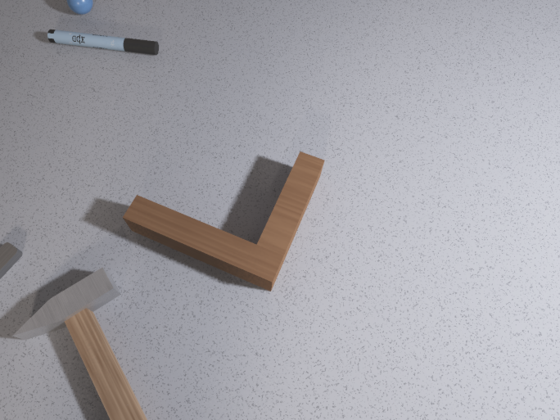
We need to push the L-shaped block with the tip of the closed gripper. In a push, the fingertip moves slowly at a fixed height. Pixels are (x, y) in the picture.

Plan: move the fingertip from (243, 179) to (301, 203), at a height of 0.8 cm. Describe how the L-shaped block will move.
It slides, and turns clockwise by about 25° (seen from above).
